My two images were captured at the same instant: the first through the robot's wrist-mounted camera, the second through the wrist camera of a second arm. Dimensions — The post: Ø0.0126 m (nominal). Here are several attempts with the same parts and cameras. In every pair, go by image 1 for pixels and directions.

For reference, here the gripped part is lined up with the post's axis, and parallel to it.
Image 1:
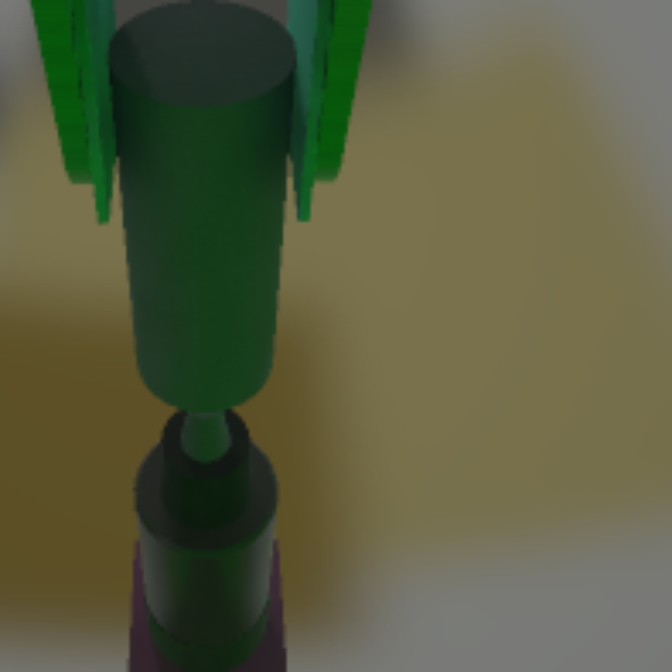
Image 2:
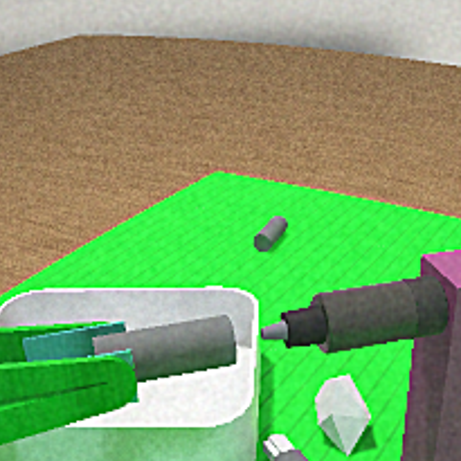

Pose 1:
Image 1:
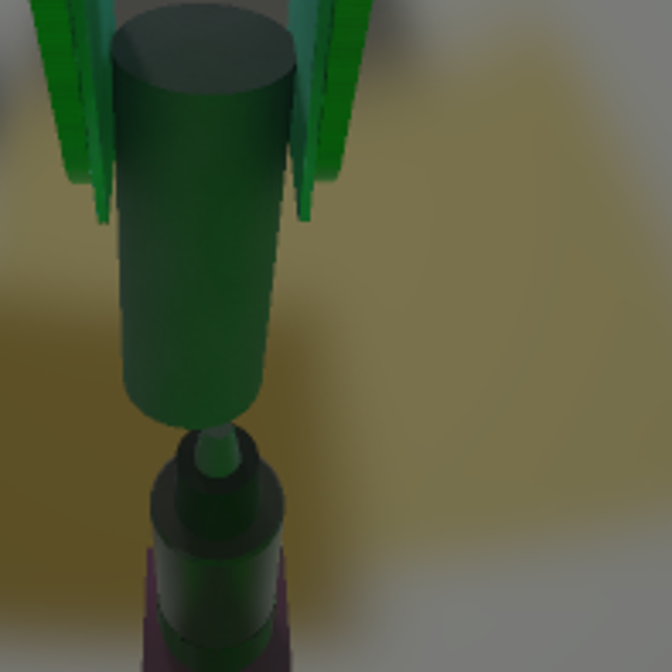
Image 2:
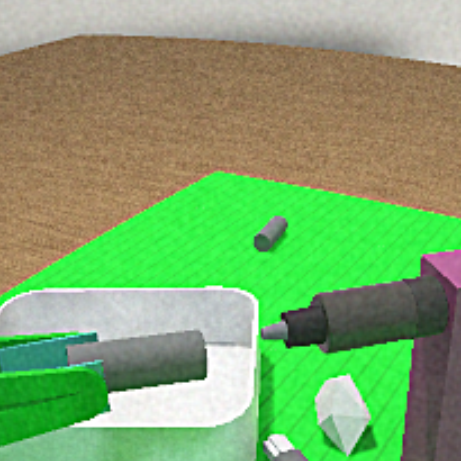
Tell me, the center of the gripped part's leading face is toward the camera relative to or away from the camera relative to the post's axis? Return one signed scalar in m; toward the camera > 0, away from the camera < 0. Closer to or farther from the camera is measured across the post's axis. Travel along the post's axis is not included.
0.0054

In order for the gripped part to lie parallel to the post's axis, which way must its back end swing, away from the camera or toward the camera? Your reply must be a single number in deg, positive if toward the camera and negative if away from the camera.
5
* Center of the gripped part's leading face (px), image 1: (192, 374)
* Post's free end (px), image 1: (217, 425)

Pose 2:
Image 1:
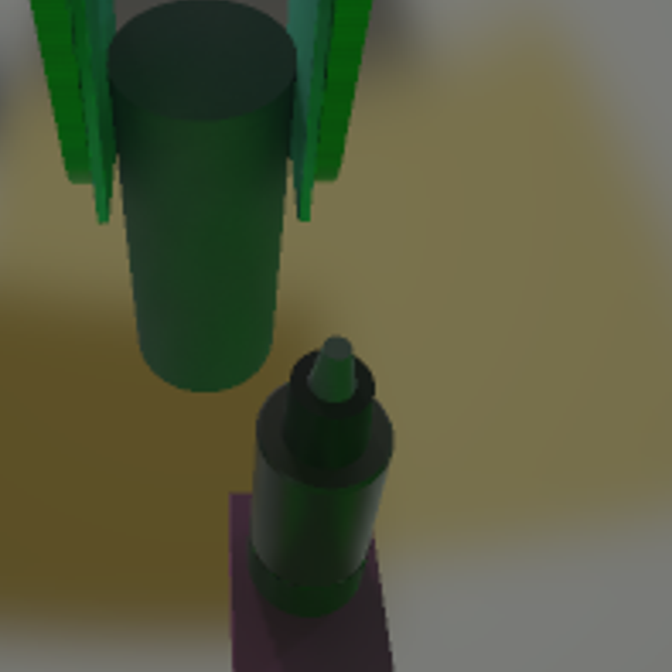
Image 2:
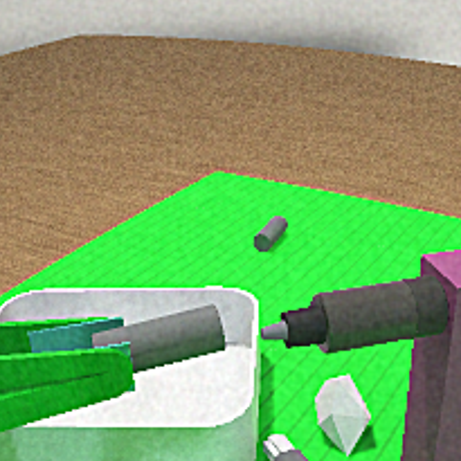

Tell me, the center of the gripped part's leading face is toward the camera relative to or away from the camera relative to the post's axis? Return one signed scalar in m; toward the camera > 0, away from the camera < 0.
0.0074

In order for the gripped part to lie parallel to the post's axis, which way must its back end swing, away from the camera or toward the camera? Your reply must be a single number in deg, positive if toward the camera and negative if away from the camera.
-5
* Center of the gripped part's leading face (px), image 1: (205, 334)
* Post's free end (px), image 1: (337, 347)

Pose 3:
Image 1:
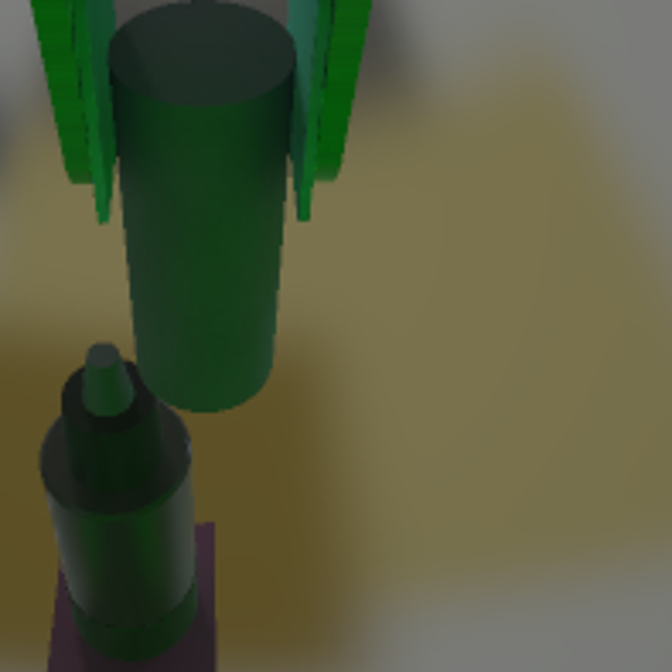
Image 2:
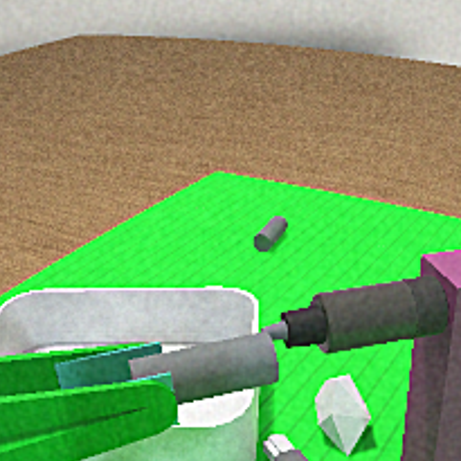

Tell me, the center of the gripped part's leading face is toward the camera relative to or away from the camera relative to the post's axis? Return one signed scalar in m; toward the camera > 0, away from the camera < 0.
0.0019

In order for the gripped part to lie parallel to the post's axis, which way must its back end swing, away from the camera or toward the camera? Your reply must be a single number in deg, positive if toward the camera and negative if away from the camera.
-2
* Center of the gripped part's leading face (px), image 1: (204, 356)
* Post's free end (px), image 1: (102, 354)

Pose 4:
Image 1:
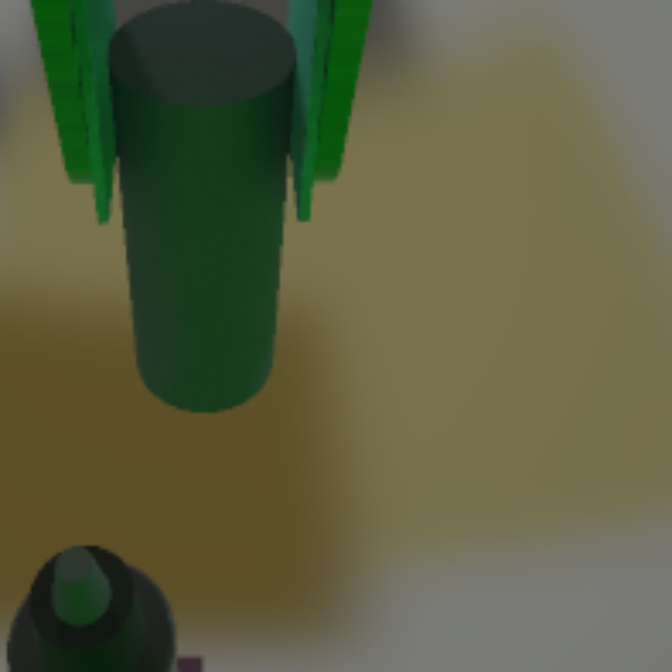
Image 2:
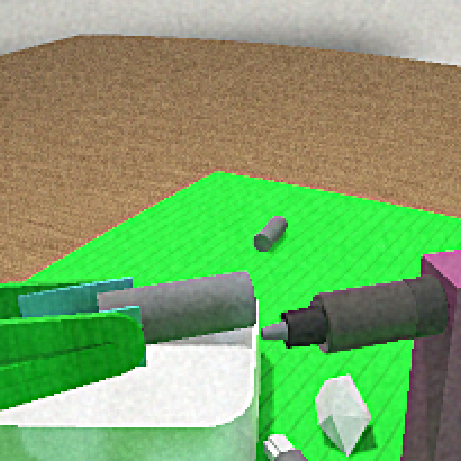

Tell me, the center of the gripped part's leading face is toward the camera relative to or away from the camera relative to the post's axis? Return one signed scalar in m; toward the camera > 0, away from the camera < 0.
-0.0191

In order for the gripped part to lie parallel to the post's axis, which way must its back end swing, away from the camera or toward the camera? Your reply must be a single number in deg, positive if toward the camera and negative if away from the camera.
0
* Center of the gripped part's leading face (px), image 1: (204, 356)
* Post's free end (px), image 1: (74, 563)

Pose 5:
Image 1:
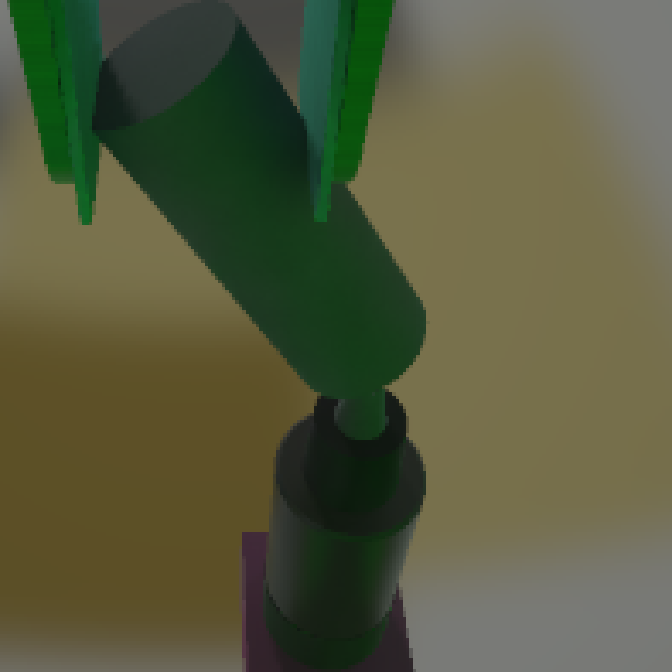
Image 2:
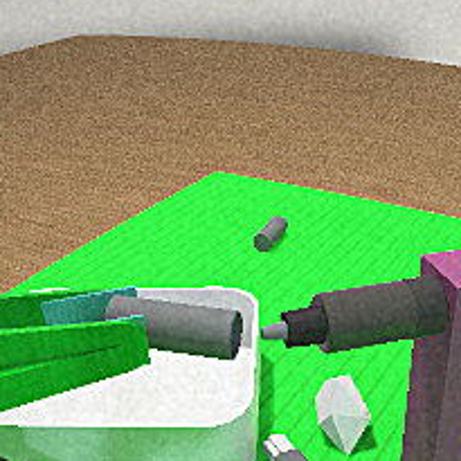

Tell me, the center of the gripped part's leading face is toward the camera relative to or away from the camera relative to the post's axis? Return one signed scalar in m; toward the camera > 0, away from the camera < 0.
0.0006
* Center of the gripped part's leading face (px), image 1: (360, 338)
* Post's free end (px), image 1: (367, 380)
